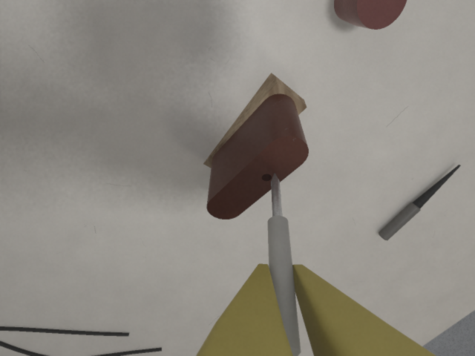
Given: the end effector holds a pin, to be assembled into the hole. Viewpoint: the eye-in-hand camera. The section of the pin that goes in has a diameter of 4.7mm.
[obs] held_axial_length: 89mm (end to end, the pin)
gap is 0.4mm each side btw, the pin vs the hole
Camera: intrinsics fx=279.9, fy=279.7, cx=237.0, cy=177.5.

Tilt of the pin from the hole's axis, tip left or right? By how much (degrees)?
3 degrees right
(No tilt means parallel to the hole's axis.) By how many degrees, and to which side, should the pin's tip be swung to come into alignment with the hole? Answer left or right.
3 degrees, left
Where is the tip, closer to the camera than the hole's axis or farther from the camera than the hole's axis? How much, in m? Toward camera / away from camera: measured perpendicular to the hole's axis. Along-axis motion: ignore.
0.0025 m closer
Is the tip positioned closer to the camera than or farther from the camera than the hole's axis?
closer
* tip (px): x=274, y=173
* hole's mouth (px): x=266, y=177
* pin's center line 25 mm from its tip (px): x=276, y=207
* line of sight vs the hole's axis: 43 degrees
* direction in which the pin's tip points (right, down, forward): [0.06, -0.68, 0.73]
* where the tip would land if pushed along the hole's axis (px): x=274, y=173
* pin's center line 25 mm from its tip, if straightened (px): x=279, y=207
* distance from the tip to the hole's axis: 0.0053 m
